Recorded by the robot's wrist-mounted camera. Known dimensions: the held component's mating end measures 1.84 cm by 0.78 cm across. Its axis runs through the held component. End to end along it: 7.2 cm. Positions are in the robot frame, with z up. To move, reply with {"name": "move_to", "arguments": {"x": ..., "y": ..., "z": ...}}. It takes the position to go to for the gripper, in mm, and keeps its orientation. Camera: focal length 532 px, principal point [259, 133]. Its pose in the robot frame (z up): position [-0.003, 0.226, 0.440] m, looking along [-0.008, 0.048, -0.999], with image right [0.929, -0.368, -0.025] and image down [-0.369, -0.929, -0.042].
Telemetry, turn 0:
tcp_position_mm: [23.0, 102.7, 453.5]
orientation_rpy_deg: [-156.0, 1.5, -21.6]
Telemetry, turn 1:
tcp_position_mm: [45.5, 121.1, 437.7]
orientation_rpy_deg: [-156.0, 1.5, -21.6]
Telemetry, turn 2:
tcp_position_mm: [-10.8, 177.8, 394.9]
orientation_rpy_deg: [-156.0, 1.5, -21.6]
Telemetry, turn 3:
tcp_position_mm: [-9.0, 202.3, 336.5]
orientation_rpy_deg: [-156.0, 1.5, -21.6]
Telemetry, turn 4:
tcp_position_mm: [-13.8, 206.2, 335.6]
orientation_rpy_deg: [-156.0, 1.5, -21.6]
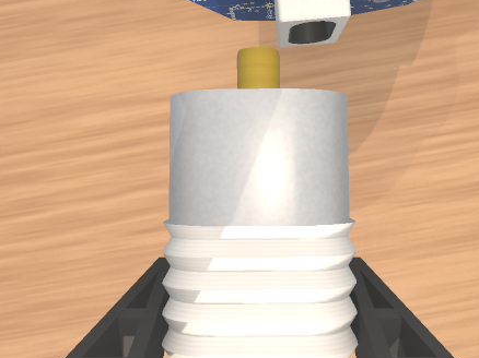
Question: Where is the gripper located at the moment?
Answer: [-13.8, 206.2, 335.6]
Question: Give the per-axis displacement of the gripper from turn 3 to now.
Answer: [-4.8, 3.9, -0.9]
